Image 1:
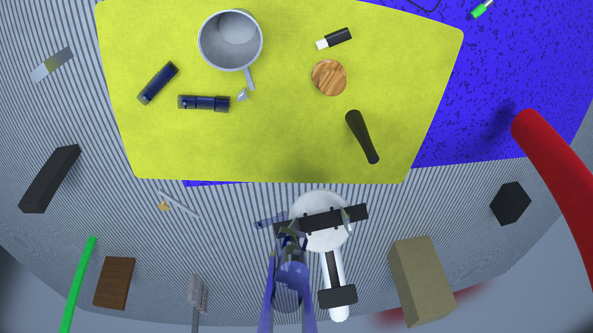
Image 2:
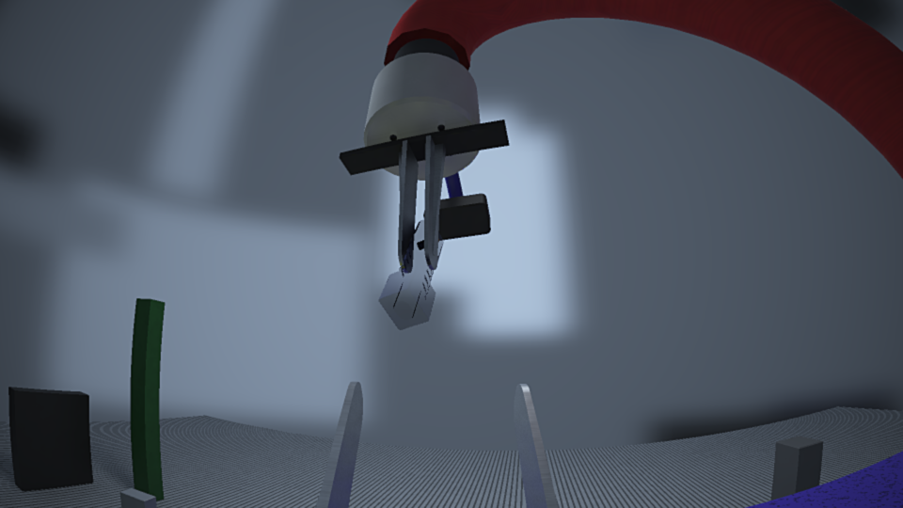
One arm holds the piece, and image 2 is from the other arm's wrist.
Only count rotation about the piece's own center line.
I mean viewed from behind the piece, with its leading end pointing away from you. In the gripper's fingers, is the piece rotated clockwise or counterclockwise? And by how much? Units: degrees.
Clockwise, 15 deg
